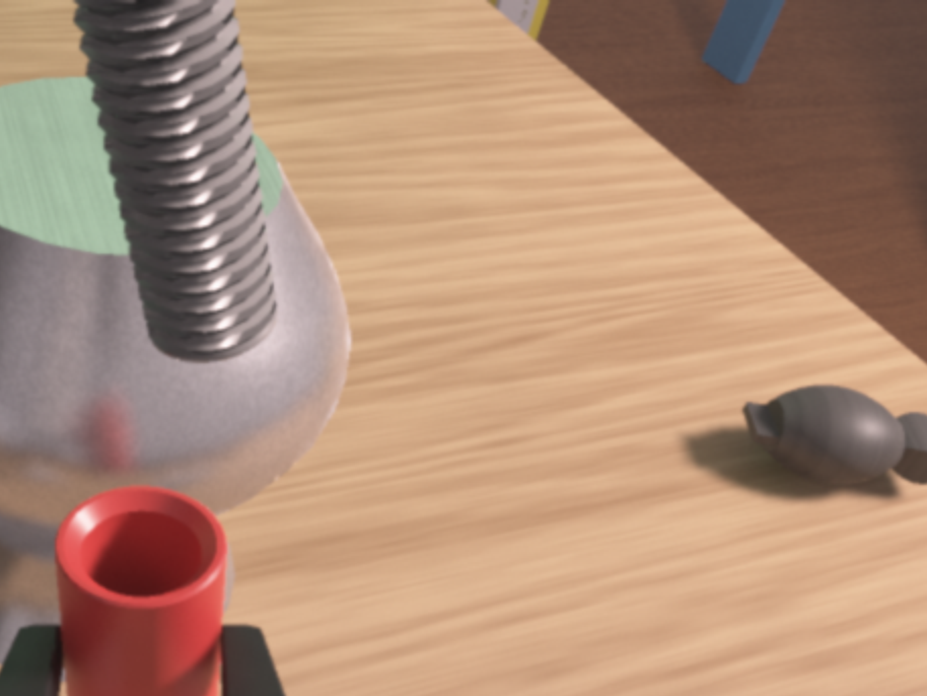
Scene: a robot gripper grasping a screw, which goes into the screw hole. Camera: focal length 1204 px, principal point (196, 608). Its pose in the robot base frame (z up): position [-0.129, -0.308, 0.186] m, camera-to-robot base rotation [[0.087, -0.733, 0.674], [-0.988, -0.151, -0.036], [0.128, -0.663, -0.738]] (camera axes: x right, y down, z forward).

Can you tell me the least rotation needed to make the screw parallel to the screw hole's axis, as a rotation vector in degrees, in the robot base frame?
[11, 1, 0]
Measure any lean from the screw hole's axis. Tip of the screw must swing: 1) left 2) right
1
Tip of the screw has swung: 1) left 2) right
2
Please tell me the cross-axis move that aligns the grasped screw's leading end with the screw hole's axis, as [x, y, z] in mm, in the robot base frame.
[-6.2, 8.1, -0.8]
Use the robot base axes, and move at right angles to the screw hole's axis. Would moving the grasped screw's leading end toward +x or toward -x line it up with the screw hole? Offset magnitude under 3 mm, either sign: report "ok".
-x
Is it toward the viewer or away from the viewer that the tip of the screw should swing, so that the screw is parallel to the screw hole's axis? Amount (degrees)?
0 degrees
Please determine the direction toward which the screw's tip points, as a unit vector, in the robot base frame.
[0.02, -0.29, -0.96]
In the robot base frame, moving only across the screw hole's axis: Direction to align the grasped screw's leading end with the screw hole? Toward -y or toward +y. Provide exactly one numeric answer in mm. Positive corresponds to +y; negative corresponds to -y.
8.1
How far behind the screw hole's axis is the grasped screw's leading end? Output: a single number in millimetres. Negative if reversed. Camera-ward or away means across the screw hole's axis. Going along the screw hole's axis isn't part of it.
5.4
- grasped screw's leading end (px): (213, 325)
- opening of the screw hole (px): (140, 542)
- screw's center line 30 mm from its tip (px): (166, 75)
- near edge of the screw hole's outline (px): (138, 587)
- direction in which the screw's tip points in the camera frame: [0.17, 0.66, 0.73]
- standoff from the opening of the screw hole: 30.9 mm
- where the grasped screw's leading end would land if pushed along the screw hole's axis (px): (205, 515)
